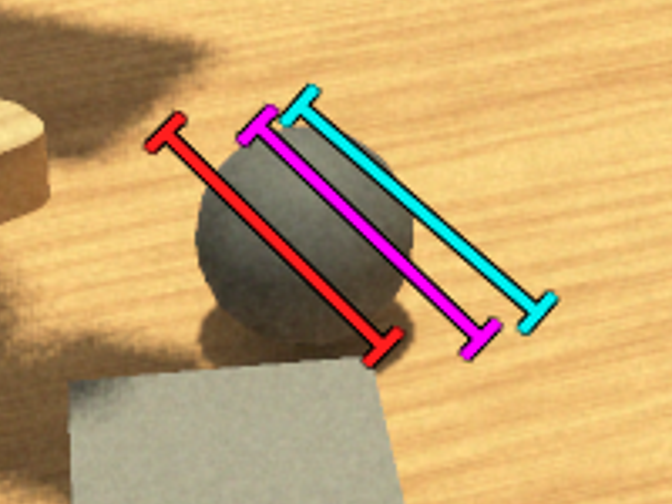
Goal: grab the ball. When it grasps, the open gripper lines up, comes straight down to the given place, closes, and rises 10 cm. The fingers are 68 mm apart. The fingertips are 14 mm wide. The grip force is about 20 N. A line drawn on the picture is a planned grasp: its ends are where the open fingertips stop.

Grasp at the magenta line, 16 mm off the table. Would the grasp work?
Yes
